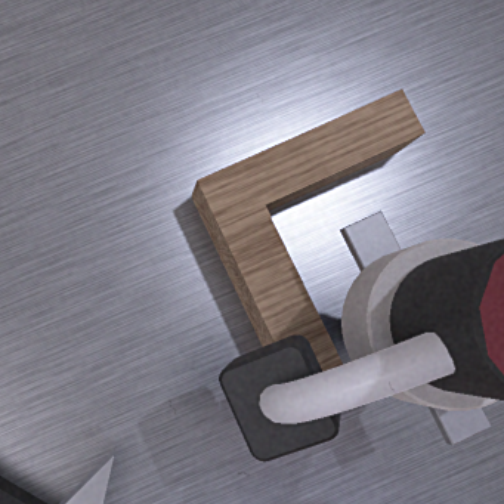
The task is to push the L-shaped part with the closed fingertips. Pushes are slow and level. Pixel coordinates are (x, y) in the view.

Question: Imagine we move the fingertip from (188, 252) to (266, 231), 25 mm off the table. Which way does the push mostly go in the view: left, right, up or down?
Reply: right

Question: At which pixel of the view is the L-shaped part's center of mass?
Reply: (290, 223)

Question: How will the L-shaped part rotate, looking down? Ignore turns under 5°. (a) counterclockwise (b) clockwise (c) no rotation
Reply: c
